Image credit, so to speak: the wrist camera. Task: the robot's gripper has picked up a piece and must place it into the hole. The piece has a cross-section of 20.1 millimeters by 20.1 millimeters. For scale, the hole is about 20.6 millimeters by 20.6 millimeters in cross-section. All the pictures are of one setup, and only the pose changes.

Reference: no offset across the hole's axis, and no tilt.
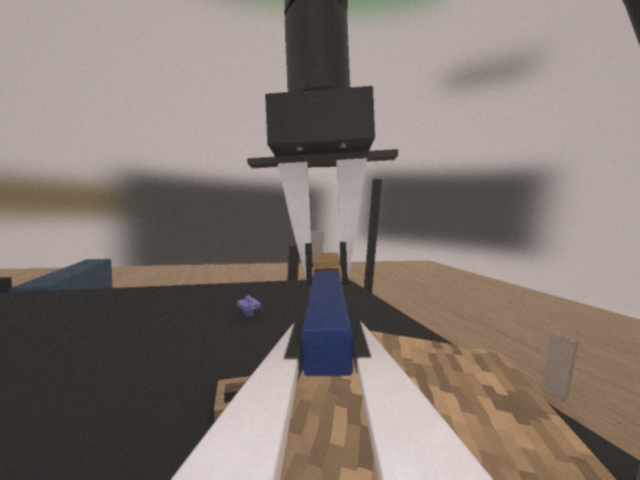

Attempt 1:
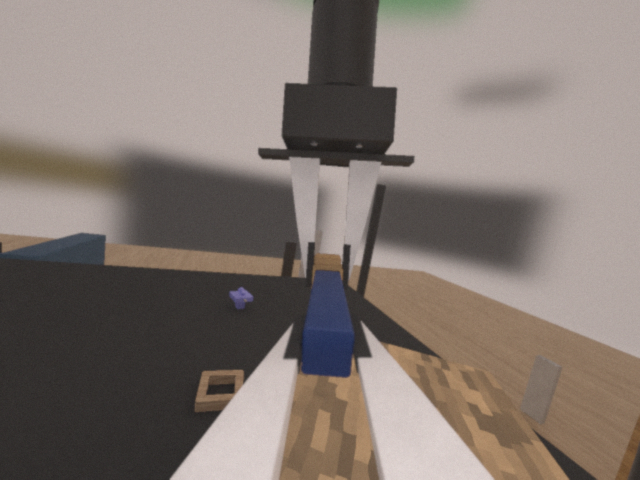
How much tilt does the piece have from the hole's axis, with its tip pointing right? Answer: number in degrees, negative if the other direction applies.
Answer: -0.1
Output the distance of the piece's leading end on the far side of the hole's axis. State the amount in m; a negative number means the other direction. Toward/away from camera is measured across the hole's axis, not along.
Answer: 0.0000
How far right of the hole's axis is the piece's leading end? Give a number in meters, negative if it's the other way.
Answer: 0.0000
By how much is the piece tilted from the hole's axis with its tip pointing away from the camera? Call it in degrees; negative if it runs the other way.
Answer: 0.0
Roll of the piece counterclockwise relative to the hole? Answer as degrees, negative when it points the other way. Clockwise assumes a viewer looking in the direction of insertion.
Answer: 0.0
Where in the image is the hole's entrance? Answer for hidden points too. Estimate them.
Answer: (326, 282)
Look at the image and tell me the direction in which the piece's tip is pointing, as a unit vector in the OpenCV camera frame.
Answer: [0.05, -0.11, 0.99]
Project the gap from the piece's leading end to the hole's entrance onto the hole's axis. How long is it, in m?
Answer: Unclear from this far: roughly 0.0000 to 0.0090 m. A closer look would help.

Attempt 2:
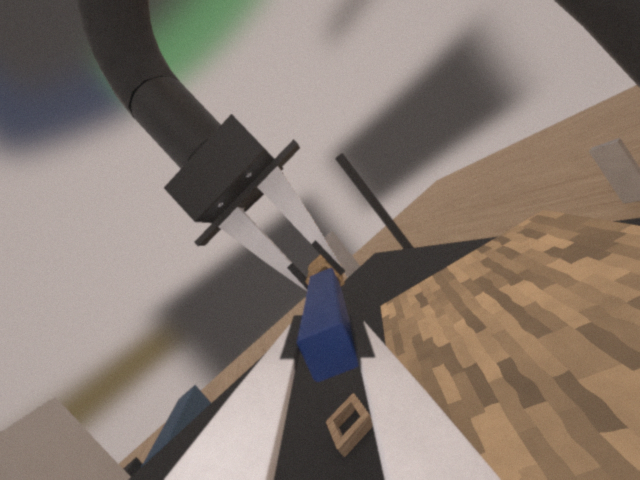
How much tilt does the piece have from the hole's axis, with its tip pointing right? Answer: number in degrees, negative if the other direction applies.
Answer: -1.0
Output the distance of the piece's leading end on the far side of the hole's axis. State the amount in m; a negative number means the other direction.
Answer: -0.0021
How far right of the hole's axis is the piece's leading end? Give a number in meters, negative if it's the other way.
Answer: 0.0003
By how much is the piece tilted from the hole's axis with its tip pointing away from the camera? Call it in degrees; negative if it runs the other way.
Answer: 0.0
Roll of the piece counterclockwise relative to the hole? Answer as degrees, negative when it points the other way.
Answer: -20.7
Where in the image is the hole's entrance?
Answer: (325, 282)
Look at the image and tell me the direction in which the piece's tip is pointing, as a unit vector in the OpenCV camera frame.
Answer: [0.03, -0.11, 0.99]
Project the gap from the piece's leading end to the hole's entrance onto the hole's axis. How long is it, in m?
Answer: Unclear from this far: roughly 0.0000 to 0.0170 m. A closer look would help.

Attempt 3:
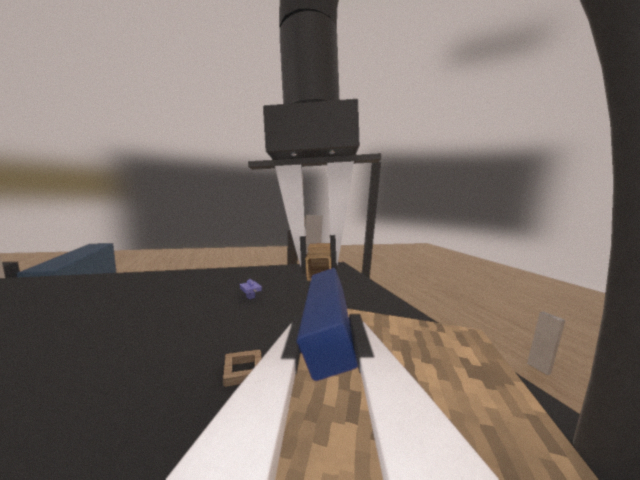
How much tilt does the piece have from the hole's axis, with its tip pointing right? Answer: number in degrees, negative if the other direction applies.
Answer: 0.3
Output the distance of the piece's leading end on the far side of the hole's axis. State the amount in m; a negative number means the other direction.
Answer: -0.0012
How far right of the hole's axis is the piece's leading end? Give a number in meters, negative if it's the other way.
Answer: 0.0081
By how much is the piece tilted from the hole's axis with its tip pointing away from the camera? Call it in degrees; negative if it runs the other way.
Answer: 4.0
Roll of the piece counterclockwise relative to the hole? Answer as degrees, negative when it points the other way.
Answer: 17.7
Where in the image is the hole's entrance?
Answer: (318, 268)
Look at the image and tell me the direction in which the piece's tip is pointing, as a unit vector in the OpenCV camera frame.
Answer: [0.05, -0.11, 0.99]
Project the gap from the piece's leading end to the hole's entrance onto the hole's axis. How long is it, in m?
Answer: Unclear from this far: roughly 0.0260 to 0.0510 m. A closer look would help.

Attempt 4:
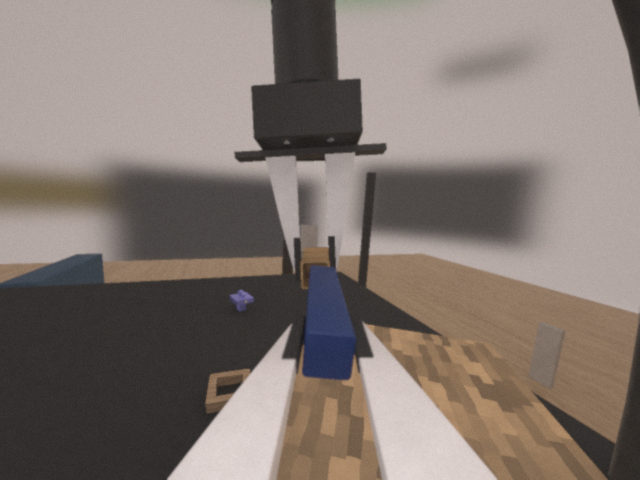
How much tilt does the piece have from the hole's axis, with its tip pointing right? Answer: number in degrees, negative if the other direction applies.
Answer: -1.6
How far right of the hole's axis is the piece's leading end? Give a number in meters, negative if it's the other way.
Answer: 0.0054
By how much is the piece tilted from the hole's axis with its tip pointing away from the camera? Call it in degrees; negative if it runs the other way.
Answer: -1.7
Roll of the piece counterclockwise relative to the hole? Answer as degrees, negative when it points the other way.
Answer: -8.5
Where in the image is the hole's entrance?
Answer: (315, 274)
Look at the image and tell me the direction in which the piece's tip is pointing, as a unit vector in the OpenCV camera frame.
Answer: [0.00, -0.16, 0.99]
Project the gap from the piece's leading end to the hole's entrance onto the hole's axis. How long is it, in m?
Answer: Unclear from this far: roughly 0.0000 to 0.0170 m. A closer look would help.

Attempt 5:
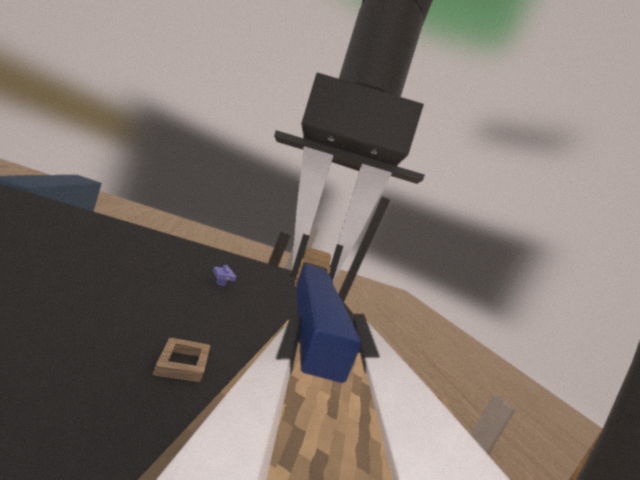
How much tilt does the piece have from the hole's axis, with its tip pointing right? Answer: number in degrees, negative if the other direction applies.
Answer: -7.8
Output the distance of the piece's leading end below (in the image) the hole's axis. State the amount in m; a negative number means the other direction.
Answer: -0.0002
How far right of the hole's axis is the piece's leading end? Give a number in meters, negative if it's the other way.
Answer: -0.0001
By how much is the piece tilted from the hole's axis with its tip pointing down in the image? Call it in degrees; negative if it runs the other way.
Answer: -3.5
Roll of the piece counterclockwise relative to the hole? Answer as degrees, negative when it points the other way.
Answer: -3.4
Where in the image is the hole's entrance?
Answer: (312, 277)
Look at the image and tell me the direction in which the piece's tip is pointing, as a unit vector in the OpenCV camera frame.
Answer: [-0.09, -0.17, 0.98]
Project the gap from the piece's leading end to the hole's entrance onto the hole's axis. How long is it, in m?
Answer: Unclear when looking along the axis: roughly 0.0000 to 0.0110 m. A side view would settle it.

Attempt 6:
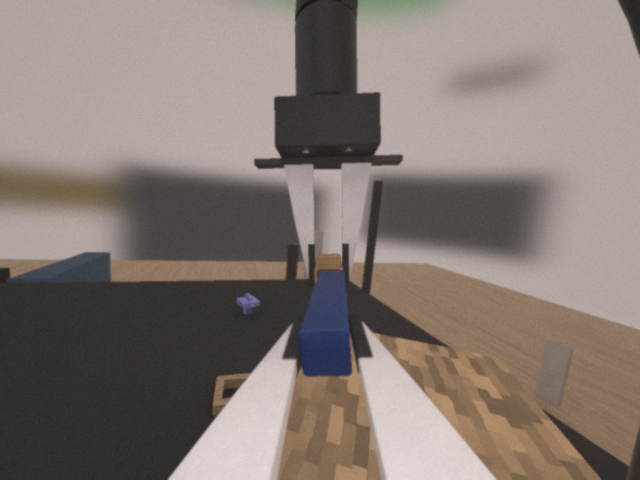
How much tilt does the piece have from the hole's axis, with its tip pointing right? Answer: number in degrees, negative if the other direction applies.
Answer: 2.9
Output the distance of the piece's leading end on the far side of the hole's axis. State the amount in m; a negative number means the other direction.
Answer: -0.0021
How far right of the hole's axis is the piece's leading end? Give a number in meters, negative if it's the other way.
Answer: 0.0027
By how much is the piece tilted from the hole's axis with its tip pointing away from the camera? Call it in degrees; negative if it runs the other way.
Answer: -0.2
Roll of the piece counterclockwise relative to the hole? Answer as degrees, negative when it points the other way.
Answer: 3.6
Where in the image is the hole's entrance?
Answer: (328, 281)
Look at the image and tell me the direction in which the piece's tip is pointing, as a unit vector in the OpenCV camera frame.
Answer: [0.10, -0.11, 0.99]
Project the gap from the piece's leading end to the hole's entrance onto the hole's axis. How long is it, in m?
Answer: Unclear from this far: roughly 0.0000 to 0.0200 m. A closer look would help.

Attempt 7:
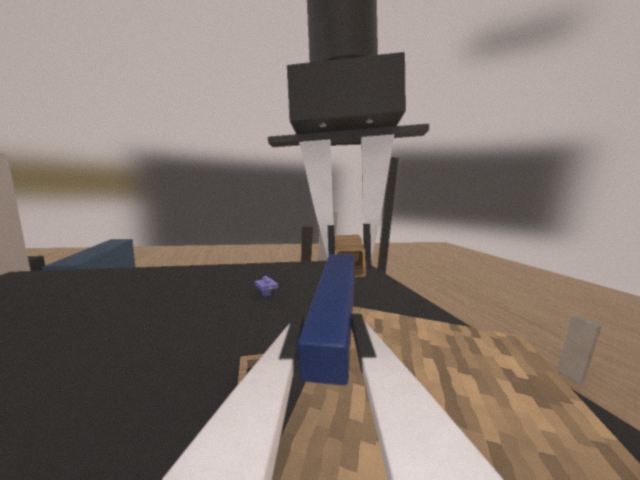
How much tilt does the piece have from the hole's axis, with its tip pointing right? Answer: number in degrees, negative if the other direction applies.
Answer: 5.3
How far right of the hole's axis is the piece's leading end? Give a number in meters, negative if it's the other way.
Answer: -0.0071
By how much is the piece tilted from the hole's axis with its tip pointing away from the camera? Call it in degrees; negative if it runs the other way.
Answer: -6.5
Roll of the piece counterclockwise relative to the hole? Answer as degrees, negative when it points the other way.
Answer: 0.0
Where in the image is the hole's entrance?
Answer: (350, 263)
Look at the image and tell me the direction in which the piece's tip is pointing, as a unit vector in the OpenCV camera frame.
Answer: [0.18, -0.30, 0.94]
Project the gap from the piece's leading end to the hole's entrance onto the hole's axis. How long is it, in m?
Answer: Unclear from this far: roughly 0.0000 to 0.0160 m. A closer look would help.
